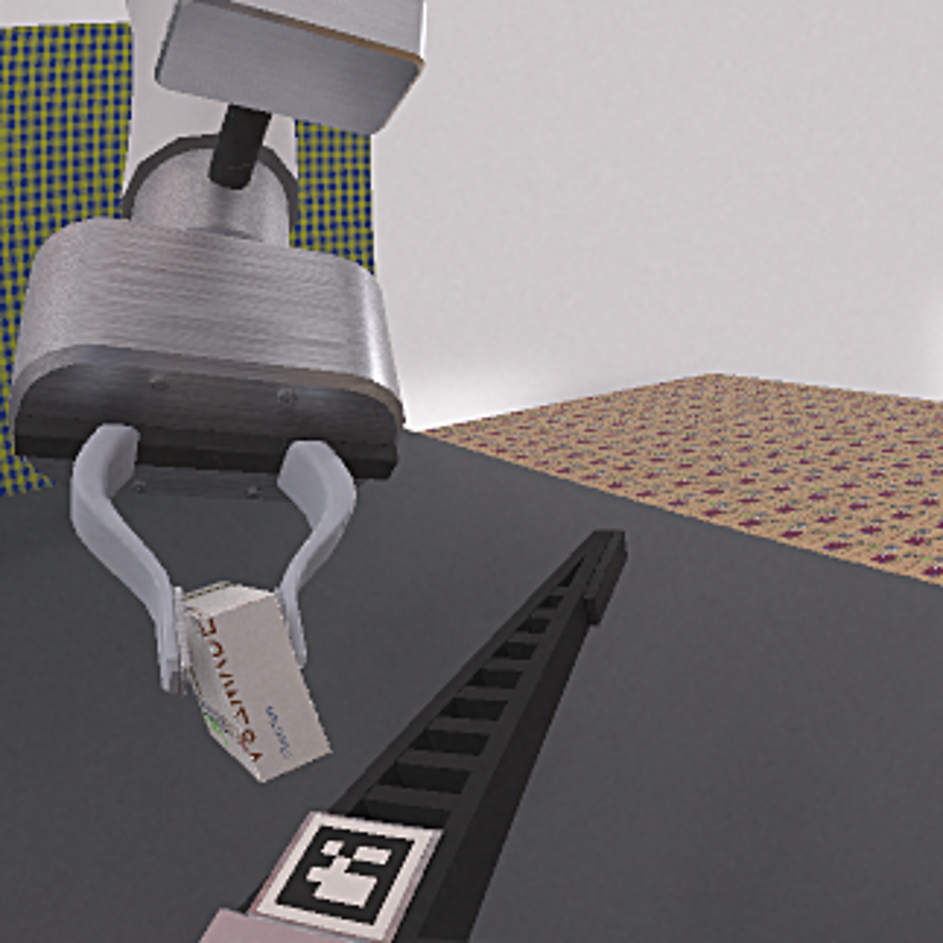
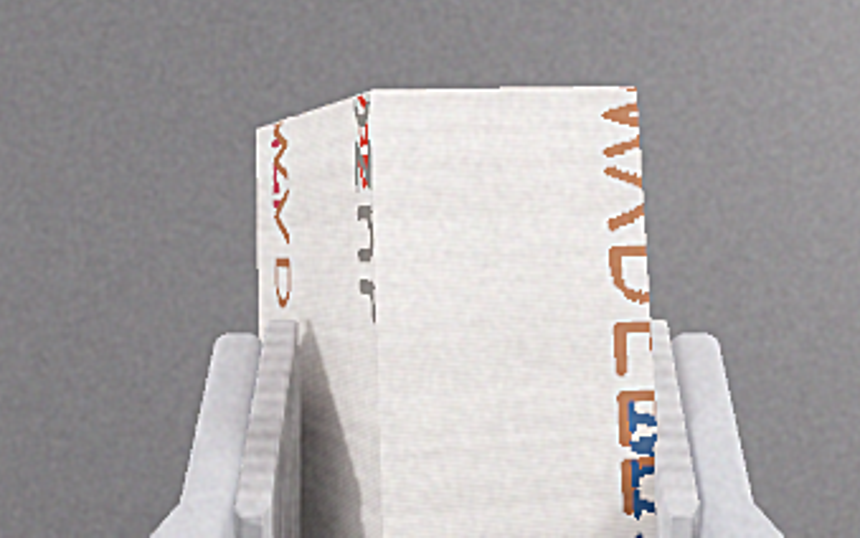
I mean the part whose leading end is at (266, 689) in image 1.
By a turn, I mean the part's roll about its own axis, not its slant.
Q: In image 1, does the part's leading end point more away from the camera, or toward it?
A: Toward

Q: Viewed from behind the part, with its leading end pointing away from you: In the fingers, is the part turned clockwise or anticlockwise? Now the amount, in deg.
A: Clockwise, 17°
